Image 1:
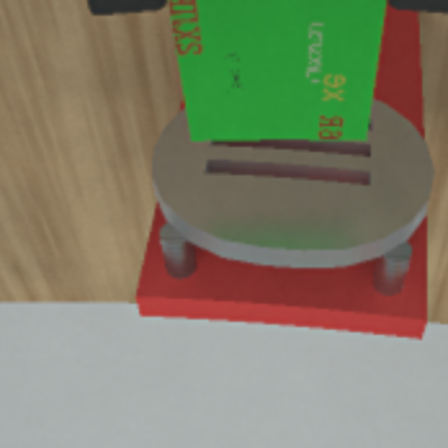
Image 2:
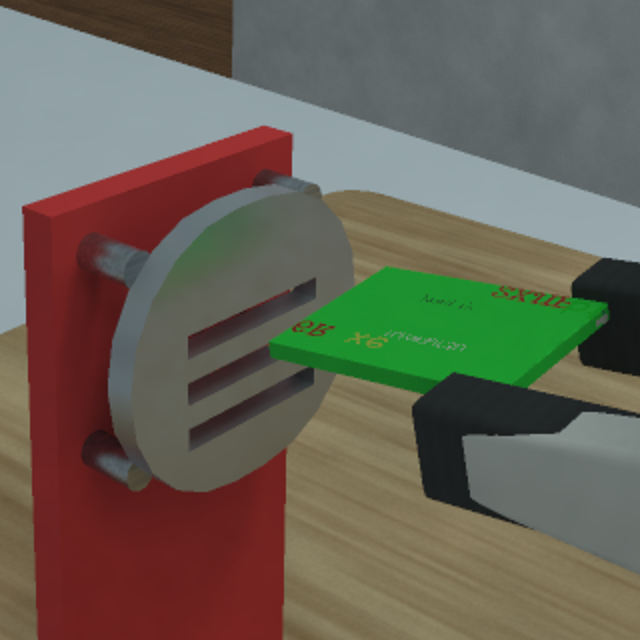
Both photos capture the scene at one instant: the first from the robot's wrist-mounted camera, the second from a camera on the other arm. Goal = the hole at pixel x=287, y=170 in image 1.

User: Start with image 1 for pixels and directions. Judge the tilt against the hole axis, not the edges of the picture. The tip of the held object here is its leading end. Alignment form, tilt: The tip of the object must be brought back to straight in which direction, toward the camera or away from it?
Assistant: The tip must be brought back 8.5° toward the camera.
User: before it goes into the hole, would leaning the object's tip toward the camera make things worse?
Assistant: no
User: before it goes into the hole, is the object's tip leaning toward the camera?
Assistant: no
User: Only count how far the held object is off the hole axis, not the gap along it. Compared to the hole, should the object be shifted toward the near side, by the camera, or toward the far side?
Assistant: Toward the far side, 4.2 mm.
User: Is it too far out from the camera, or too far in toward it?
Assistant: Too far in toward the camera, 4.2 mm.
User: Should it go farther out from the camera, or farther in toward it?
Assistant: Farther out from the camera, 4.2 mm.
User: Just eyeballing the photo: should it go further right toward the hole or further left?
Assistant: It should go further right.
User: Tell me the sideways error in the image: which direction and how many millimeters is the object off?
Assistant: Left, 1.5 mm
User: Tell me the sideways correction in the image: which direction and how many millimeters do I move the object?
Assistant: Right, 1.5 mm
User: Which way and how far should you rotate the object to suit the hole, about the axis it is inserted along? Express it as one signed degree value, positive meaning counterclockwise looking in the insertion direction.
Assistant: -5.2°
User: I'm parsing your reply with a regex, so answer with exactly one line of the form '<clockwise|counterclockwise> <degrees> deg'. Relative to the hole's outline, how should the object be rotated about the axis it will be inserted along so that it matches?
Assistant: clockwise 5.2 deg
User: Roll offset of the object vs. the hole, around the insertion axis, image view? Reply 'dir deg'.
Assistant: ccw 5.2
